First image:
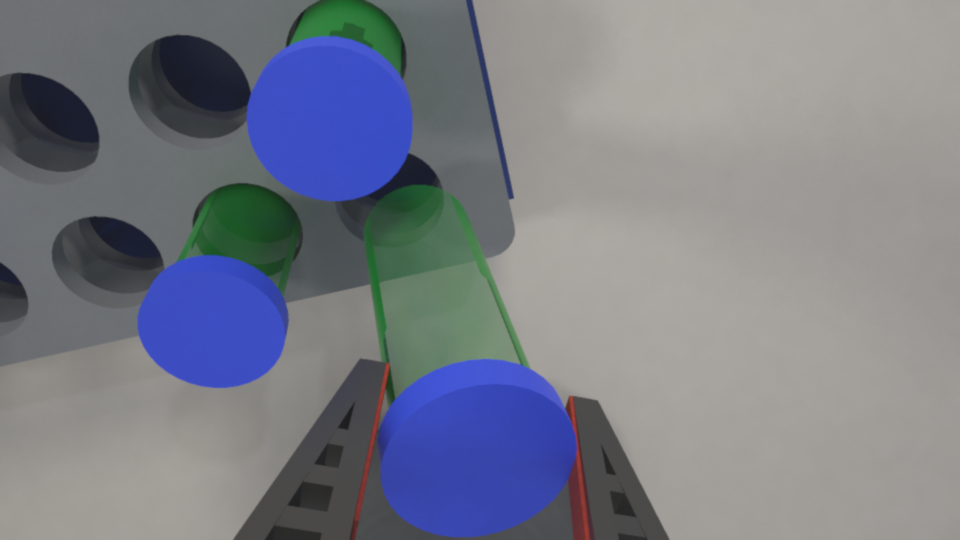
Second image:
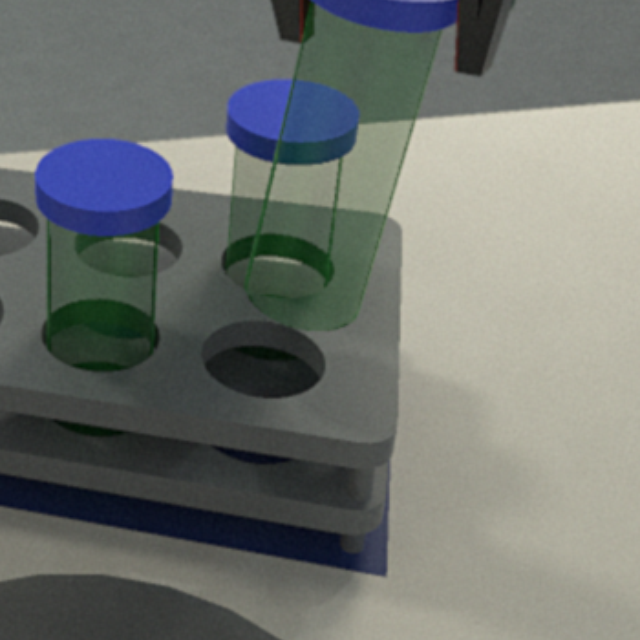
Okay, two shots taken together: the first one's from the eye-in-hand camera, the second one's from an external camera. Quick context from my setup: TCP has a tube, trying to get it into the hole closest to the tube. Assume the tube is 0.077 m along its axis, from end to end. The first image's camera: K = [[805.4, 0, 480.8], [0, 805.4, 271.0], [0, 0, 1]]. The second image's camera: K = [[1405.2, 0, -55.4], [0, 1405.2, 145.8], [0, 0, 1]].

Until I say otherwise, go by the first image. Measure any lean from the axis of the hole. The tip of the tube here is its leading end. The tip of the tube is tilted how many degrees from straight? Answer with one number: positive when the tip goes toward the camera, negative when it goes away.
-2°
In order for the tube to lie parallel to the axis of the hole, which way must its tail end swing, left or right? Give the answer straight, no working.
Left
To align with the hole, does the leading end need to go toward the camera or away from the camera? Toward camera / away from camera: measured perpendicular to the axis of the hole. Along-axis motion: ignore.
Away
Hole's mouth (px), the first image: [389, 200]
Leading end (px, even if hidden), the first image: [417, 232]
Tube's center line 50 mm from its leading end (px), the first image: [451, 359]
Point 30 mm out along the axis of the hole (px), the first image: [386, 261]
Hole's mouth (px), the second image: [263, 358]
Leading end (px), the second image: [300, 297]
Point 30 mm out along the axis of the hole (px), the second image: [274, 245]
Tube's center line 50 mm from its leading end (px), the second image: [355, 93]
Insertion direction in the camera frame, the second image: [0.04, 0.86, 0.51]
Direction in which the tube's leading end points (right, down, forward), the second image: [-0.08, 0.84, 0.53]
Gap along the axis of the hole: 18 mm
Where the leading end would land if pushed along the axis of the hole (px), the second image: [293, 365]
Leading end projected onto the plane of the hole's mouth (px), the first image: [416, 197]
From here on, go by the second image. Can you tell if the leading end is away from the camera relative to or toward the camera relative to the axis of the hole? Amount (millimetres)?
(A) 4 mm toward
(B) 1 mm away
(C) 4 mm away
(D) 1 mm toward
D
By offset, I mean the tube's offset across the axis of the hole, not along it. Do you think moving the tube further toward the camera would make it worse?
Yes
